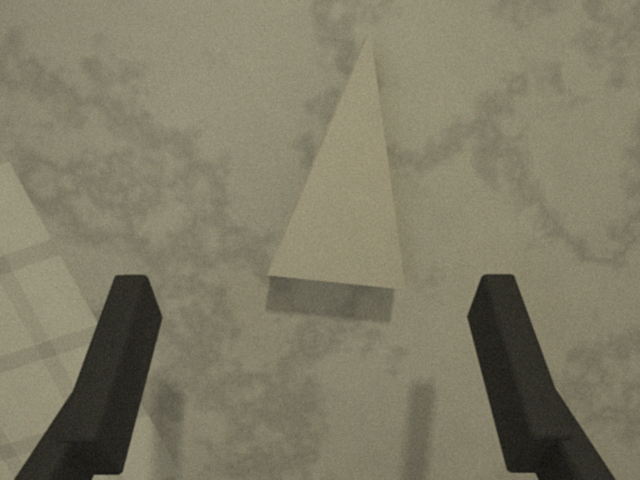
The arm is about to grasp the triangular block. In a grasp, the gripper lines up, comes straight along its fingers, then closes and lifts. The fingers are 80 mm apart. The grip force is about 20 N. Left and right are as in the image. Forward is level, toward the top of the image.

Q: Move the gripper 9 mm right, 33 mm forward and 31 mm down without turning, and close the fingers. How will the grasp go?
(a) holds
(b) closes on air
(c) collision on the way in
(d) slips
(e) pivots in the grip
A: a
